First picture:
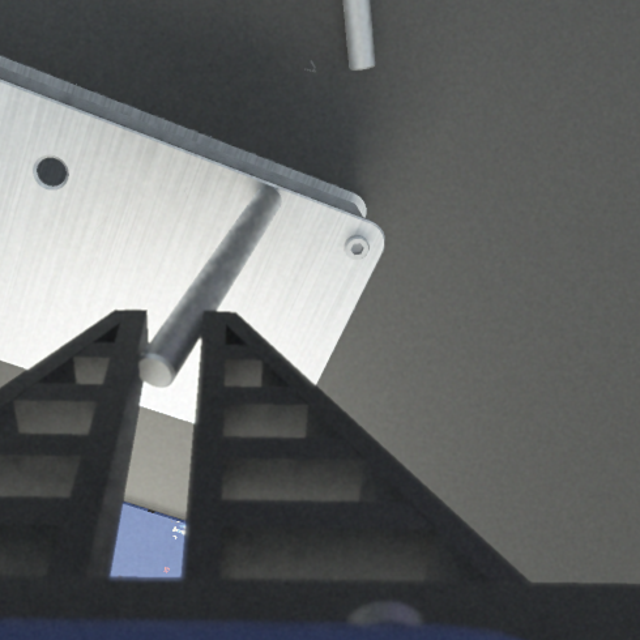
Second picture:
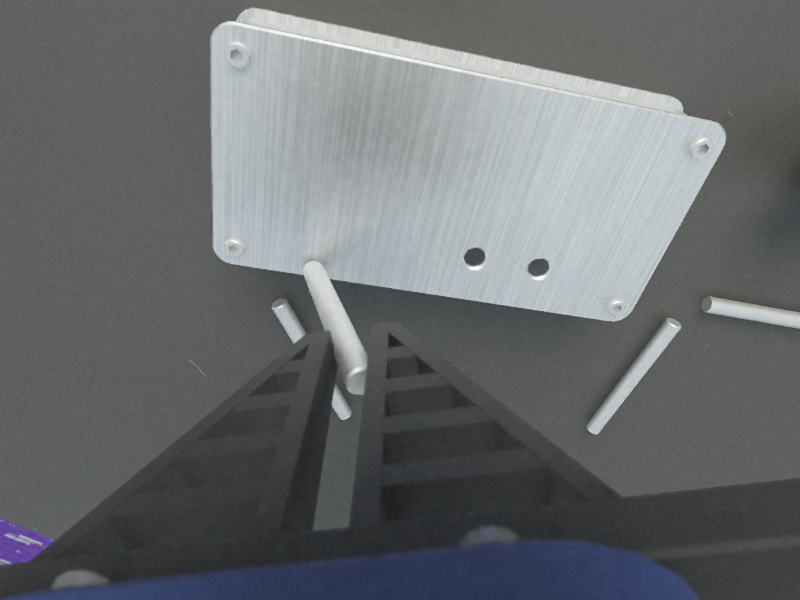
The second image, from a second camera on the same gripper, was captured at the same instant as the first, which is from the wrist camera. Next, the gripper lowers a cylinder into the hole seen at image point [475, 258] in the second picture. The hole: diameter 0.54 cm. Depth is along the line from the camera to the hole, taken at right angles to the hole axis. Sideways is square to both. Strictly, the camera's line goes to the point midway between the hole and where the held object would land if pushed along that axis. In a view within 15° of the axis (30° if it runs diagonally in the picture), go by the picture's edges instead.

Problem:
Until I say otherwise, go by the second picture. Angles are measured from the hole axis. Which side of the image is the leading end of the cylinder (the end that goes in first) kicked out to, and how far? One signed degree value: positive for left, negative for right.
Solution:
16°
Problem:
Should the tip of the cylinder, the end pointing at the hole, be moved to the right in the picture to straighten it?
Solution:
Yes
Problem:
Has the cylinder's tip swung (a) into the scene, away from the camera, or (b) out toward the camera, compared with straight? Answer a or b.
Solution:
a
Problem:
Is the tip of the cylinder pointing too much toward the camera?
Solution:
No
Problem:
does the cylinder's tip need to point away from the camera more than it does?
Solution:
no
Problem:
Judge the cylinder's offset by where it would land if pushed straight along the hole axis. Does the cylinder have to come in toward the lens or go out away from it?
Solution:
in
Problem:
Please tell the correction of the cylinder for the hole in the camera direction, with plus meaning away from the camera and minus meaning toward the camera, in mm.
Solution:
-2.0 mm
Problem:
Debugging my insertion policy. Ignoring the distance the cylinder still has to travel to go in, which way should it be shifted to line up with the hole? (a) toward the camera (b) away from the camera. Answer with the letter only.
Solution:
a
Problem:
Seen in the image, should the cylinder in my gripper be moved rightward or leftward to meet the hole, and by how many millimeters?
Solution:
Rightward, 40.1 mm
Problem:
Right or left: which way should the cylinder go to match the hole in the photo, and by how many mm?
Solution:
Right, 40.1 mm
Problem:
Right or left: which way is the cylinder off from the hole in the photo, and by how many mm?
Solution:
Left, 40.1 mm
